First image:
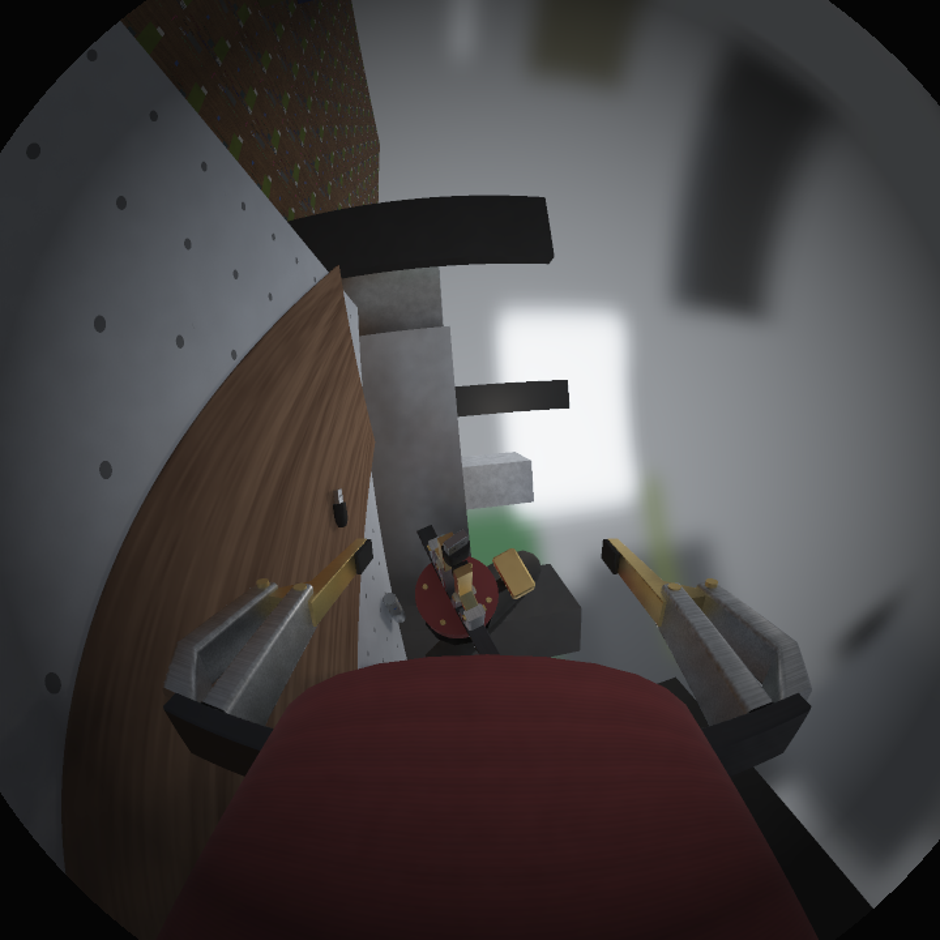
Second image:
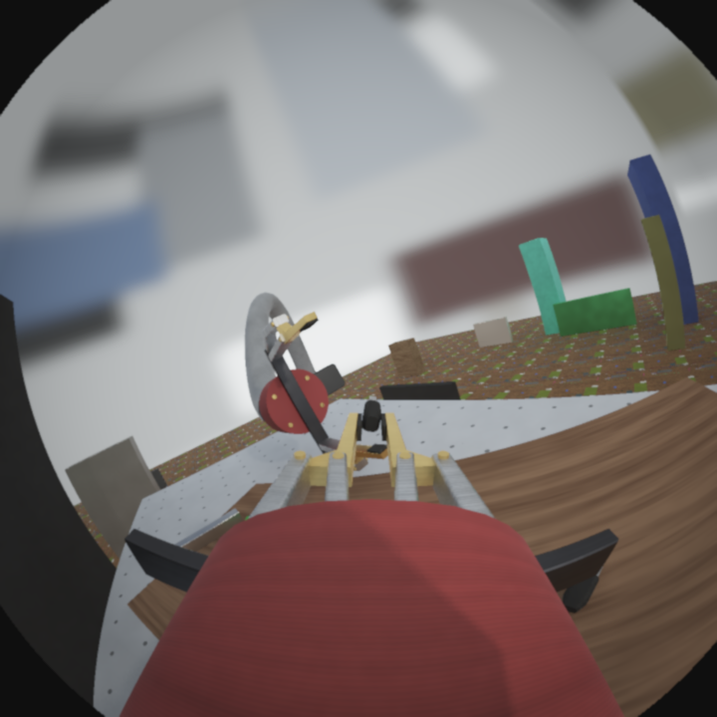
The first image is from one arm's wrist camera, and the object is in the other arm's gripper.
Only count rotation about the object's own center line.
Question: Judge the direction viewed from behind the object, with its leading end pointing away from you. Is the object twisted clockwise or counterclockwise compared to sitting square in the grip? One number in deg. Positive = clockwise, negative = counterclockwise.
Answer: 10
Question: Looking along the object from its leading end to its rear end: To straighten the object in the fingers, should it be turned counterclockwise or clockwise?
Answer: clockwise
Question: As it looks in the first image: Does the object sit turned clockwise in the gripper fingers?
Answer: no
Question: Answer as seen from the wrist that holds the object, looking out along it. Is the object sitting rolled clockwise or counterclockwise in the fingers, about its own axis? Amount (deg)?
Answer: clockwise, 10 degrees
